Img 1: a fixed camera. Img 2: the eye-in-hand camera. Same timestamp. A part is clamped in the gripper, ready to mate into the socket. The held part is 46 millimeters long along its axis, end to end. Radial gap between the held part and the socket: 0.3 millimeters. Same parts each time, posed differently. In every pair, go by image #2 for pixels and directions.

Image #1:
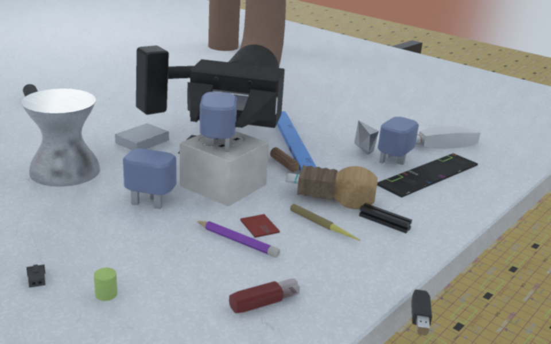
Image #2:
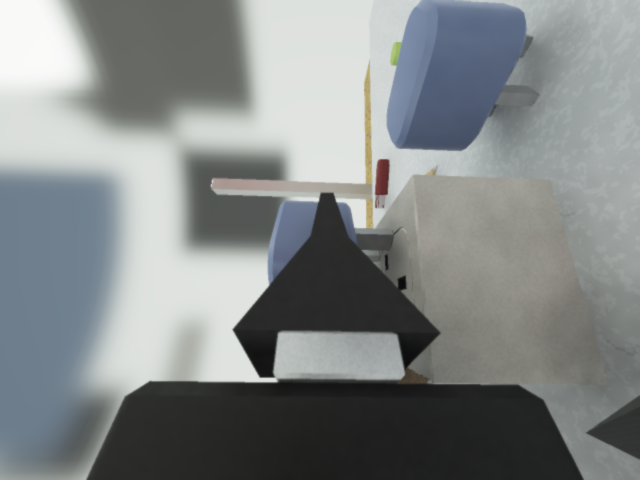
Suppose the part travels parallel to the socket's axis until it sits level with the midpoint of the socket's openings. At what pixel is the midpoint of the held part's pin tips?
[388, 254]

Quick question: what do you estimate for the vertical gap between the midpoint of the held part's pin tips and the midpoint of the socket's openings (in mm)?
0.1 mm

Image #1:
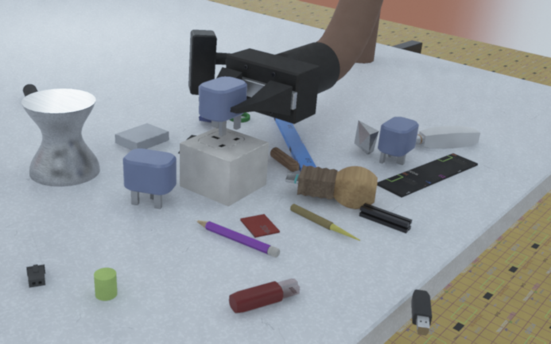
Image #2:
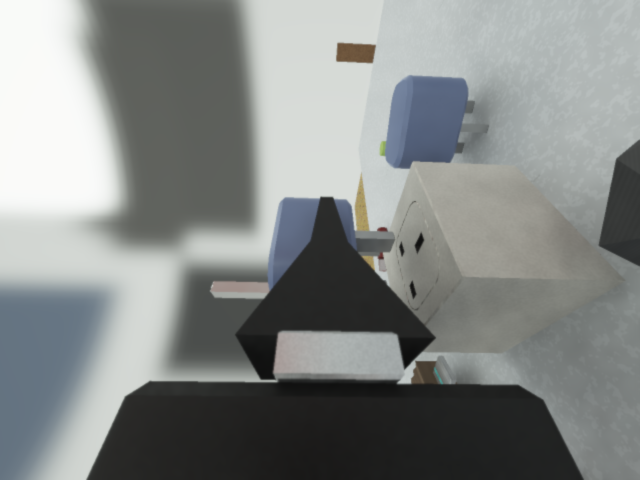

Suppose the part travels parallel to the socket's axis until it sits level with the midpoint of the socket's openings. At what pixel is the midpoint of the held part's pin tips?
[413, 254]

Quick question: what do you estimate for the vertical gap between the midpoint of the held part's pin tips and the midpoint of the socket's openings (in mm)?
10.8 mm

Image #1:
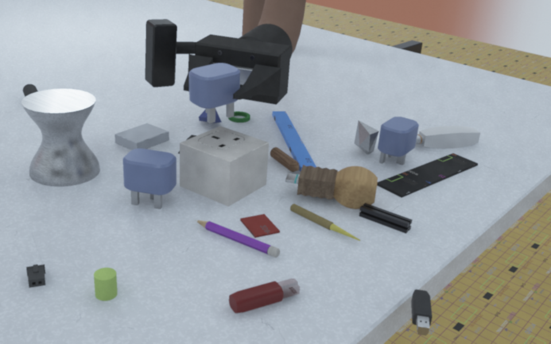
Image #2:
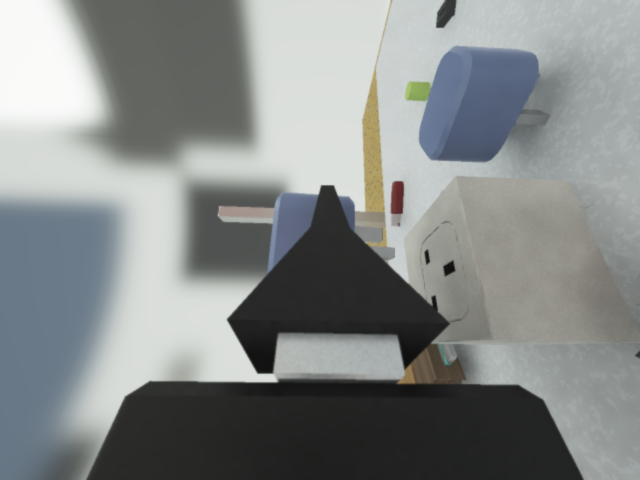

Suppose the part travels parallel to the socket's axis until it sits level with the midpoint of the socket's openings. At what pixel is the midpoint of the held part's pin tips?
[444, 258]

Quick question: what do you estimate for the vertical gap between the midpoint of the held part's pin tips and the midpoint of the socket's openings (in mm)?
24.0 mm

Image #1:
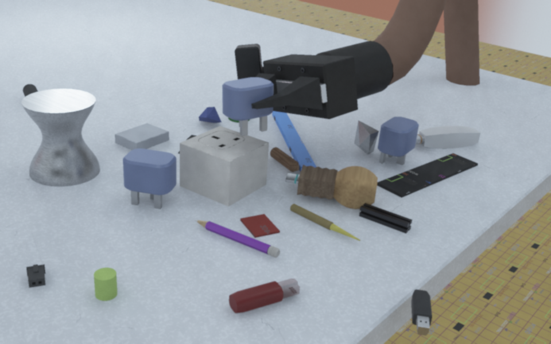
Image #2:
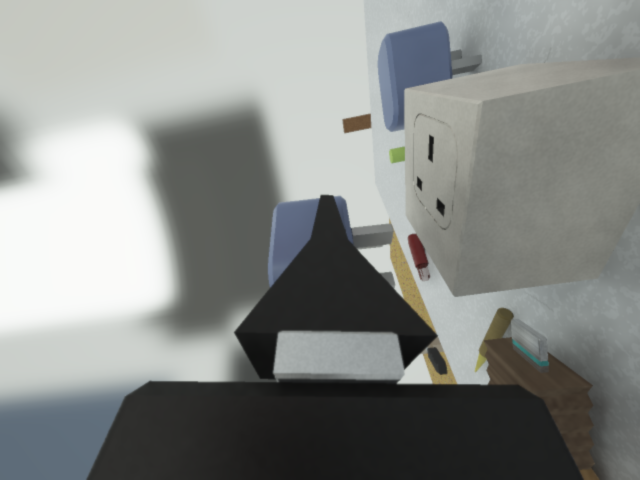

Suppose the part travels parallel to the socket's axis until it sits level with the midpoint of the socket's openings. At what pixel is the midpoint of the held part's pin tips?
[430, 239]

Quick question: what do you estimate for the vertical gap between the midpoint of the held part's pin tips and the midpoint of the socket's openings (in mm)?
16.4 mm

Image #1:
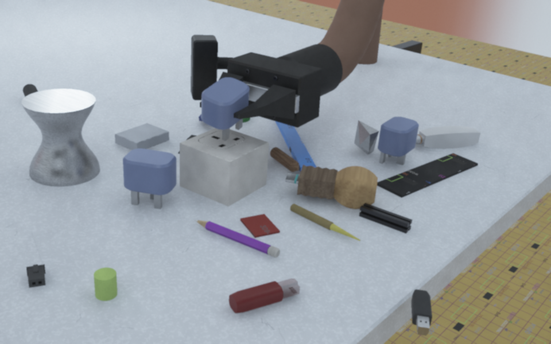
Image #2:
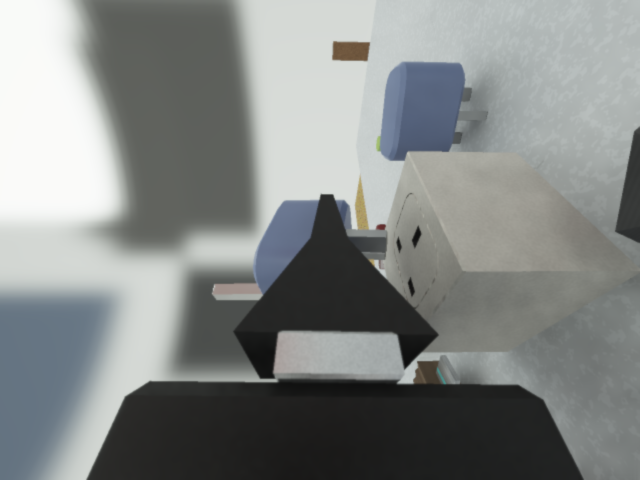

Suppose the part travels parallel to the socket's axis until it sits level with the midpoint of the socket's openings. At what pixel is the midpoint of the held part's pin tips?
[411, 255]

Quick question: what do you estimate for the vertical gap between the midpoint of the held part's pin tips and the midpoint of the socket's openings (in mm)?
9.9 mm

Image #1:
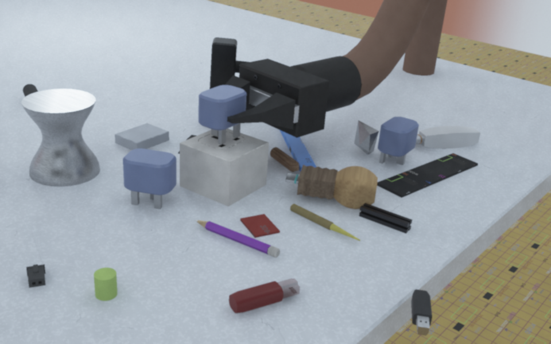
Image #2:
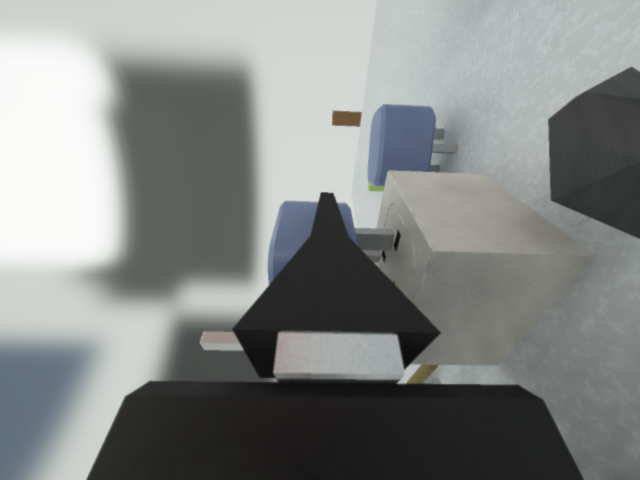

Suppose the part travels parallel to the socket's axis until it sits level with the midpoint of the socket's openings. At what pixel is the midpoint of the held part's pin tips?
[393, 254]

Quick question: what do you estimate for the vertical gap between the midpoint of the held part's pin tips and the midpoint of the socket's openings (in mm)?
2.3 mm
